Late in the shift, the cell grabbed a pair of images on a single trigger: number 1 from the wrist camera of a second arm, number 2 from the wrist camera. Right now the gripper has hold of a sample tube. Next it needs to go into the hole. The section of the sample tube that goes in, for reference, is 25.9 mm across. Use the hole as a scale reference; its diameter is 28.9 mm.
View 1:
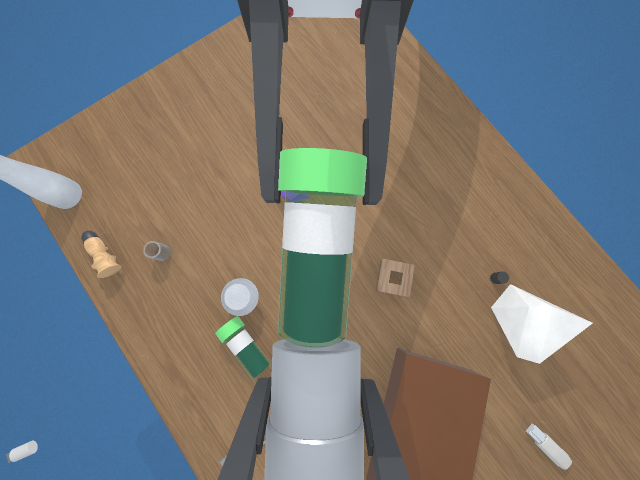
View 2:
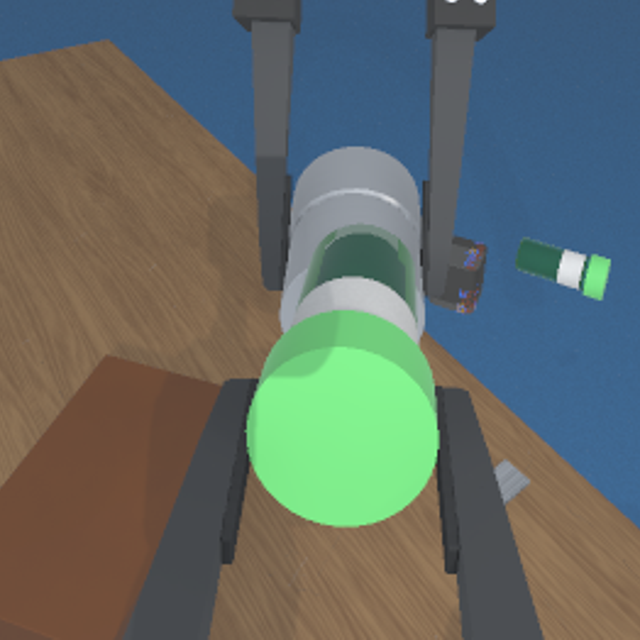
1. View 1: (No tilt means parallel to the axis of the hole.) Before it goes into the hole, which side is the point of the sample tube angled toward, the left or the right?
It's angled toward the left.
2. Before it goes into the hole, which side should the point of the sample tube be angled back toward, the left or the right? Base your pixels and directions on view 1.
It should be angled back toward the right.
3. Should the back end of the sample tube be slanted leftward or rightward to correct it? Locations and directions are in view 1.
It should be slanted leftward.
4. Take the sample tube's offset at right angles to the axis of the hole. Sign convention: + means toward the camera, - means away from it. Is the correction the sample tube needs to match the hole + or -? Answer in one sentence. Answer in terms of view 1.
The correction is -.
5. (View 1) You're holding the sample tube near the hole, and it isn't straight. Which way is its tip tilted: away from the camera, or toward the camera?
away
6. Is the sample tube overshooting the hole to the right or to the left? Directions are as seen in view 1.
left
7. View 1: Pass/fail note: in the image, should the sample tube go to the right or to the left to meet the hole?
To the right
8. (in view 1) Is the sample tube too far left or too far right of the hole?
left
